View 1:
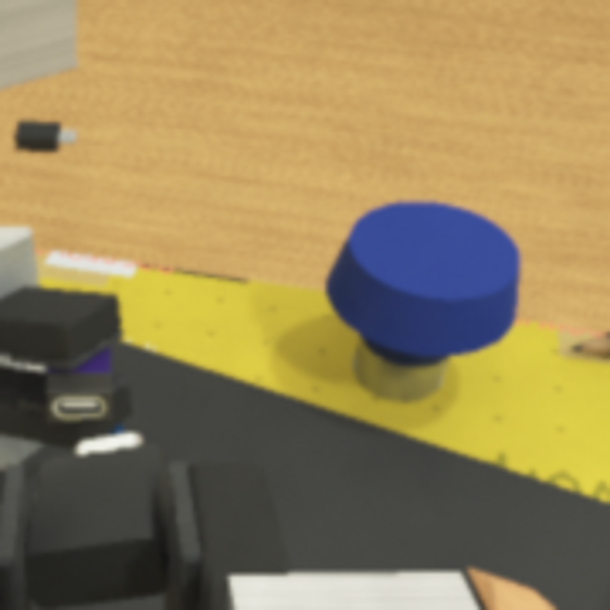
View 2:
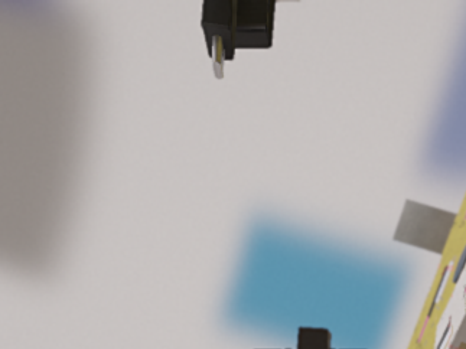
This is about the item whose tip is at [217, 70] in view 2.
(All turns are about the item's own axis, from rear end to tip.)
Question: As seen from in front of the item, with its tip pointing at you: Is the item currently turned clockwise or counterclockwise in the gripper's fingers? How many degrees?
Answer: 12 deg clockwise

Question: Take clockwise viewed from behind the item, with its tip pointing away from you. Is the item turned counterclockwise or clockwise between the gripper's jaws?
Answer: Counterclockwise

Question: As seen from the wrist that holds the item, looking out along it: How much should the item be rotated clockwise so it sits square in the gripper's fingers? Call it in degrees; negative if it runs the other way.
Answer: 12
